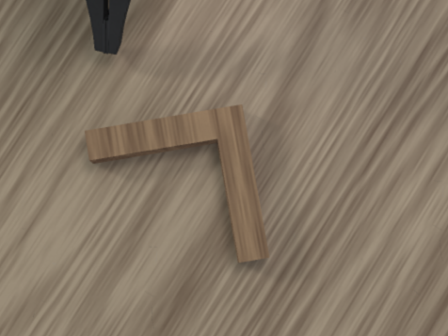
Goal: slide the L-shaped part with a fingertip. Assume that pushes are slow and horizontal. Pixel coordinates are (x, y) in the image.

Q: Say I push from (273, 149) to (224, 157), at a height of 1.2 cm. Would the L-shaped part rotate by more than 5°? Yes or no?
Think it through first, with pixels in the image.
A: In the image, it goes mostly left.
The center of mass is at (199, 162).
The push's line passes through the center of mass.
Pushing left, through the center of mass, slides it with almost no turn.
Answer: No
